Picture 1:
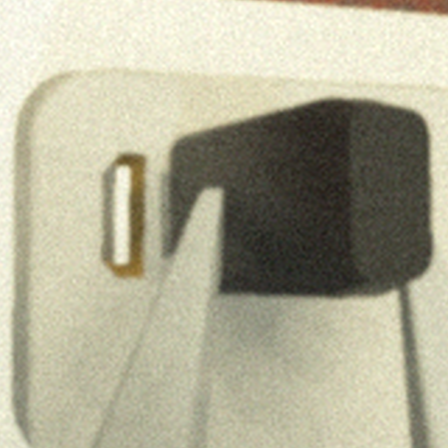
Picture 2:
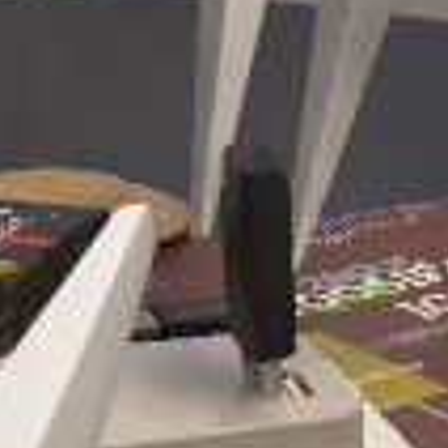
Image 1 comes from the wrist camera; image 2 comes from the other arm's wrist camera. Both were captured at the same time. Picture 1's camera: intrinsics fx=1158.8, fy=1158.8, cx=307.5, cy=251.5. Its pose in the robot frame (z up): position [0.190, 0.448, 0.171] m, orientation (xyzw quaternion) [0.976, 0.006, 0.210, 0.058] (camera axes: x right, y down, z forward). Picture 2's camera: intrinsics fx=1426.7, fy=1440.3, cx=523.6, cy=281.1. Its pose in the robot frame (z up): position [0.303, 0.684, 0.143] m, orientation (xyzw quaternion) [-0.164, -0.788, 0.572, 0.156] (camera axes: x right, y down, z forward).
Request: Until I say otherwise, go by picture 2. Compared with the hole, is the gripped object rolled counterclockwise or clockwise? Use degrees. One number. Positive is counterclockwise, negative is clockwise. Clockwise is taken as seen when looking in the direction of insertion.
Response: 0

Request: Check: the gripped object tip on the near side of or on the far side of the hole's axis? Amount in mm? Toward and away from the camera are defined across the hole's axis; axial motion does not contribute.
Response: near side, 1.8 mm

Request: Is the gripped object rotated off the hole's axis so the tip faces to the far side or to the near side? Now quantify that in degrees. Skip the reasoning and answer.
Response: far side, 9°

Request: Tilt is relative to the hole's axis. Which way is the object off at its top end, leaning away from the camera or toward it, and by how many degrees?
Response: Toward the camera, 9°

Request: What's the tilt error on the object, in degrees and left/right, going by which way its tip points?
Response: 3° right

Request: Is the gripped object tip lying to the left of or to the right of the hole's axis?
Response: left

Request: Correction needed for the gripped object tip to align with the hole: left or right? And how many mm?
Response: right, 5.8 mm
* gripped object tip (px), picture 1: (177, 217)
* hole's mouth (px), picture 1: (123, 216)
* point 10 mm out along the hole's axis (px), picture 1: (148, 224)
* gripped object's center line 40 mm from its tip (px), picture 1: (357, 197)
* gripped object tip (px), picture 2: (263, 383)
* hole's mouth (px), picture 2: (294, 385)
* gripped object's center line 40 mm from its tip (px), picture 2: (254, 187)
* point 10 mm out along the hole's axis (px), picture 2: (295, 335)
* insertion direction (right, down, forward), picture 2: [-0.06, 0.95, 0.30]
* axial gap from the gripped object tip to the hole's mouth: 1.1 mm
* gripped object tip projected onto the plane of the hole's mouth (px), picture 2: (263, 388)
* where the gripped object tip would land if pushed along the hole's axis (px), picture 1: (174, 216)

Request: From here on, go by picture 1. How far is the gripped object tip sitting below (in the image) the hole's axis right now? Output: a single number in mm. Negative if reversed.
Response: -1.8

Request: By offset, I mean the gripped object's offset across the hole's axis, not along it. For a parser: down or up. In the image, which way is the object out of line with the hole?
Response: up

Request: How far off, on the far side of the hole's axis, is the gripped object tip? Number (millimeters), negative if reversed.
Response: 5.8

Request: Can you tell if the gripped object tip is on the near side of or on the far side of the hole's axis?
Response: far side
